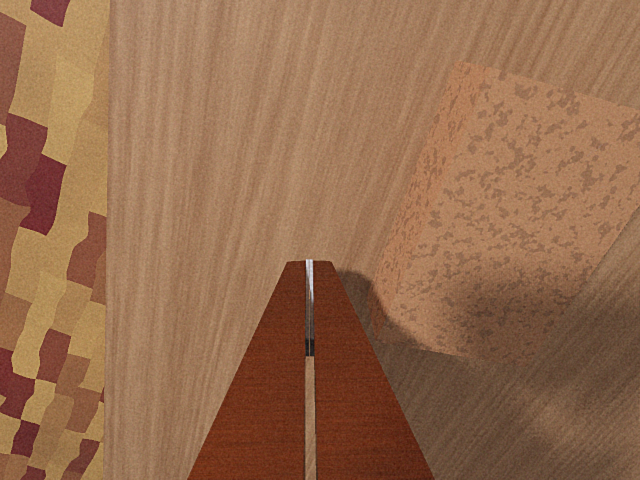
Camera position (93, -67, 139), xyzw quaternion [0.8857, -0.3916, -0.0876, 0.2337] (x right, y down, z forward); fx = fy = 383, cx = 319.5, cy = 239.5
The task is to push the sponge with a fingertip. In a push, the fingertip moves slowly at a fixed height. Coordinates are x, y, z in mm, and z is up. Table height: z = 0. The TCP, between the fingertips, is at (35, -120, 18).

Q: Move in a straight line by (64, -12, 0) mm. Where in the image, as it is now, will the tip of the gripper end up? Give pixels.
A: (465, 166)

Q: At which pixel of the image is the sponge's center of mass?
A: (494, 230)

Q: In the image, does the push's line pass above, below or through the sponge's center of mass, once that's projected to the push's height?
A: Above it

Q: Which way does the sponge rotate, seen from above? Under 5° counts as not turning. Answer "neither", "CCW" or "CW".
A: CW
